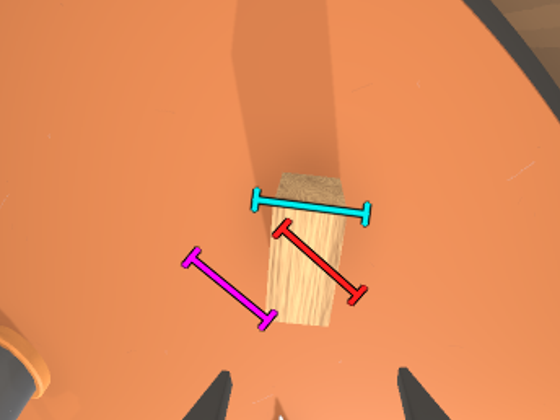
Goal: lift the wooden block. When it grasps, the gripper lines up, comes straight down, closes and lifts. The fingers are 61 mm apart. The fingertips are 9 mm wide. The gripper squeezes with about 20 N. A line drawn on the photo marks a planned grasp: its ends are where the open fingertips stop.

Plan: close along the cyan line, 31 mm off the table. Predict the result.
It's held firmly, and lifts cleanly.
